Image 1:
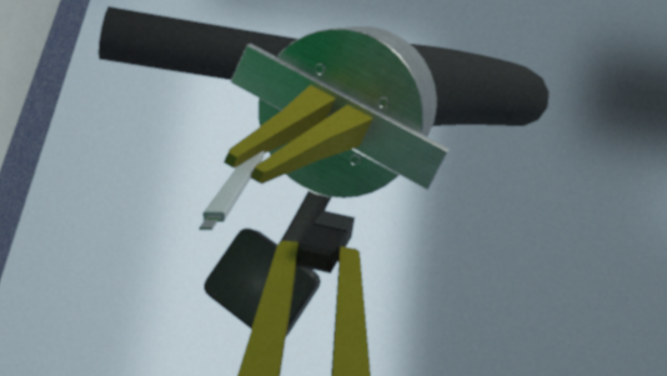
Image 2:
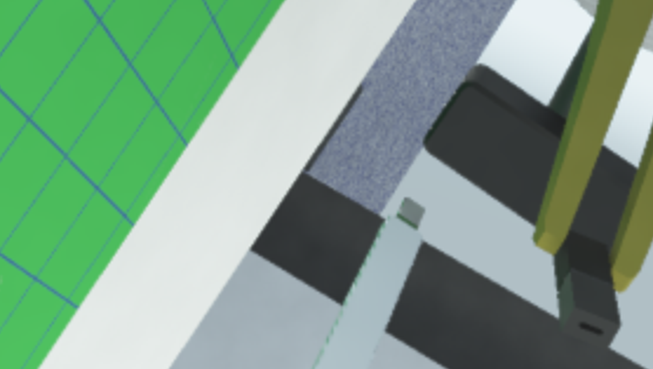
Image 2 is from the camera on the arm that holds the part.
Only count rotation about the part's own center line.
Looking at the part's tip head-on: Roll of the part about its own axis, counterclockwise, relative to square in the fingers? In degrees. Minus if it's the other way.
26
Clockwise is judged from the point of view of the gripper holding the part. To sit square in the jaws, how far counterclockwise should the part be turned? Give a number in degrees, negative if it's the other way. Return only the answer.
26
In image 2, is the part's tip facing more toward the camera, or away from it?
Away
